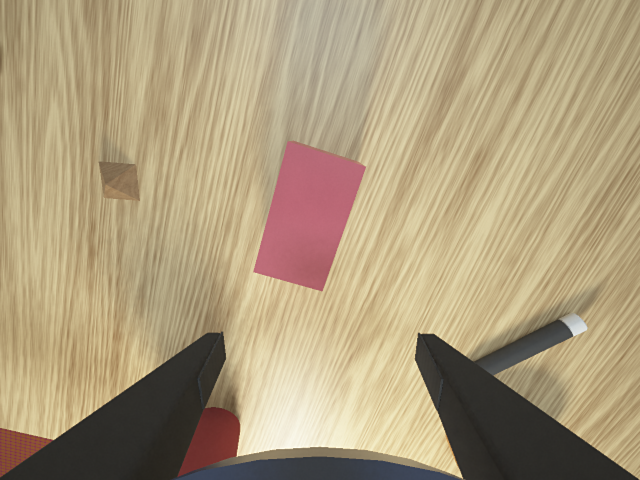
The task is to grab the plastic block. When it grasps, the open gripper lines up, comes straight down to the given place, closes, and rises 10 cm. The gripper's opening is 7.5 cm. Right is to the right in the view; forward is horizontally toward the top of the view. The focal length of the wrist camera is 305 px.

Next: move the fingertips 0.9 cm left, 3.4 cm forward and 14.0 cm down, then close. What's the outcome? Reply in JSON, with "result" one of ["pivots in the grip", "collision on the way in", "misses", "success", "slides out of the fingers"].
{"result": "success"}

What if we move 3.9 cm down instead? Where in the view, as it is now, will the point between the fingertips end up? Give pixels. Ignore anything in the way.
(320, 296)

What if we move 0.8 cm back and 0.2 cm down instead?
(320, 359)

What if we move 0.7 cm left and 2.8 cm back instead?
(302, 401)

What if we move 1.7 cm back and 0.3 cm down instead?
(320, 375)
